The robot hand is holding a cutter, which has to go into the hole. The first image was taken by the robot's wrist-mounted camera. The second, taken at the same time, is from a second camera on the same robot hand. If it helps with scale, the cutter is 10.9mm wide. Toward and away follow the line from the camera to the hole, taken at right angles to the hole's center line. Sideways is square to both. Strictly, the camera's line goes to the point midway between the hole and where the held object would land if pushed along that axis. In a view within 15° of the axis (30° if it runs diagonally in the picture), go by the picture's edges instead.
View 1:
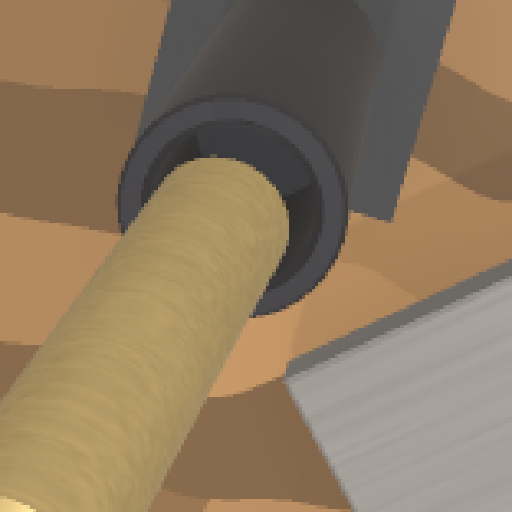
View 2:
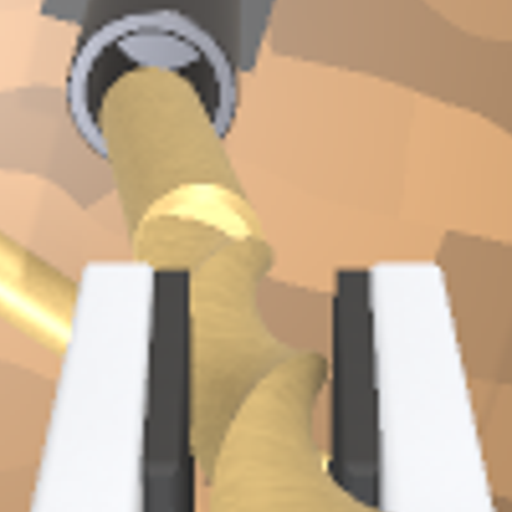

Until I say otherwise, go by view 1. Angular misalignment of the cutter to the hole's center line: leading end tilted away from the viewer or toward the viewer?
Toward

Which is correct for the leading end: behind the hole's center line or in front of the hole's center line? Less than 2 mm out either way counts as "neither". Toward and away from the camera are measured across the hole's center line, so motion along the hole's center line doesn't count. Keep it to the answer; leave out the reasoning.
neither
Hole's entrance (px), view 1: (231, 209)
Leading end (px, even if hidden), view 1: (223, 217)
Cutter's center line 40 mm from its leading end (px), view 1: (62, 473)
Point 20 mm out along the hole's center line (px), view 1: (199, 283)
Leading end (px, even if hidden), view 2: (150, 115)
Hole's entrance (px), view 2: (152, 94)
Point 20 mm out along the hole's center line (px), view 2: (142, 158)
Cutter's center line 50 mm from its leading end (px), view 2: (197, 242)
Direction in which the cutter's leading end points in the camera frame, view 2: [-0.11, -0.33, 0.94]
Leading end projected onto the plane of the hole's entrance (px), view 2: (152, 100)
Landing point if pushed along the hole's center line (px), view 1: (230, 201)
